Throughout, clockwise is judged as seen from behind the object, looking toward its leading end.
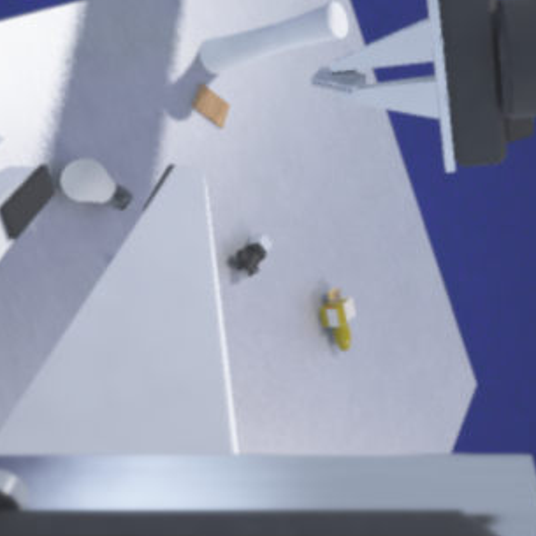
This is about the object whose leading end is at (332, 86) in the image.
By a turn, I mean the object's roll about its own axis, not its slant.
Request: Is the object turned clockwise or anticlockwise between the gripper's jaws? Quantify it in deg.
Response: Anticlockwise, 14 degrees

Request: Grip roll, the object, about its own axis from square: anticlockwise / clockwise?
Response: Anticlockwise
